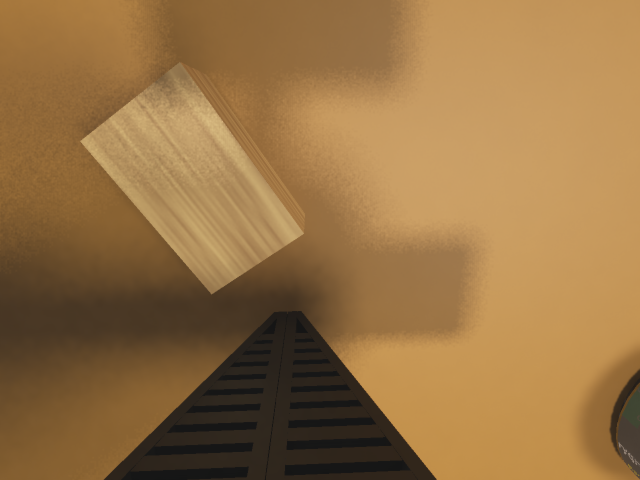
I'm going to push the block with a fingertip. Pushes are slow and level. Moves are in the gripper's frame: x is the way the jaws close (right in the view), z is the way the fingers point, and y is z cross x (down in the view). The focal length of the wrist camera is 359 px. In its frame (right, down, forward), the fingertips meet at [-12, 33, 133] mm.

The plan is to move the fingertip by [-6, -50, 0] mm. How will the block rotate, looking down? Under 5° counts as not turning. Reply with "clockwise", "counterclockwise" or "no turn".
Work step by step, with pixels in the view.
The push goes from [288, 328] to [261, 195].
In the view, it goes mostly up.
The center of mass is at [208, 182].
The push's line passes right of the center of mass.
Pushing up, right of the center of mass, turns it counterclockwise.
Answer: counterclockwise
